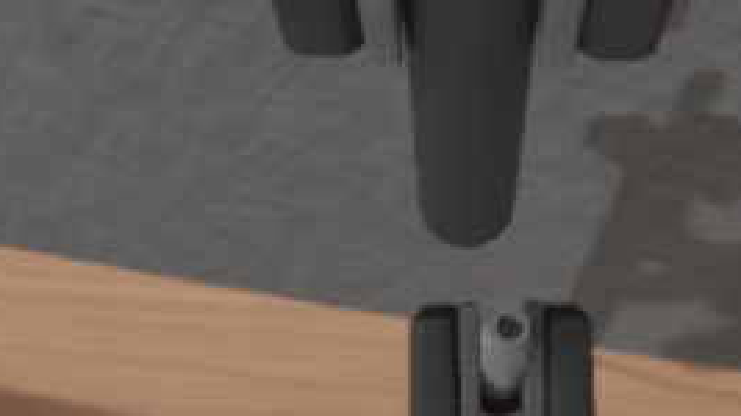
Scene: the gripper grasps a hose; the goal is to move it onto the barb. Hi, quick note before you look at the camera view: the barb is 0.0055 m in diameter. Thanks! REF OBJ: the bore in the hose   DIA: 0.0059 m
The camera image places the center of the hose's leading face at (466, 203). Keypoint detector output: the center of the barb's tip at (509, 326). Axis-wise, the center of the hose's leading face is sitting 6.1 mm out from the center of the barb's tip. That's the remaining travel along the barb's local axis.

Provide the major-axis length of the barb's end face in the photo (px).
41 px
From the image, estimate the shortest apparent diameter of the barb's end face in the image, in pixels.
40 px
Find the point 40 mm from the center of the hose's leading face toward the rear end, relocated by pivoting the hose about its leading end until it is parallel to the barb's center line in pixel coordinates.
(474, 24)
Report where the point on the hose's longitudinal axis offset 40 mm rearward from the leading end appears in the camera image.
(470, 15)
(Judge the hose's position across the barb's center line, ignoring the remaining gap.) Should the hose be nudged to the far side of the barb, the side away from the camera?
No
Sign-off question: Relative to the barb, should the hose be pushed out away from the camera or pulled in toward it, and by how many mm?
In toward the camera, 11 mm
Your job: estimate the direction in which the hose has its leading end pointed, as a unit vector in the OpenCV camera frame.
[-0.01, 0.36, 0.93]
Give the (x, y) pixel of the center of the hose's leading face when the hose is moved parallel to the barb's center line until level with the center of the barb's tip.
(466, 221)
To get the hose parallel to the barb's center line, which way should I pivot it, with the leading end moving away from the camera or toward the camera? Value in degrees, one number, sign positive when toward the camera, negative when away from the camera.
-1.0
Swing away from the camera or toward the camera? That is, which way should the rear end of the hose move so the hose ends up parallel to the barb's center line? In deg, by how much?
toward, 1.0 degrees
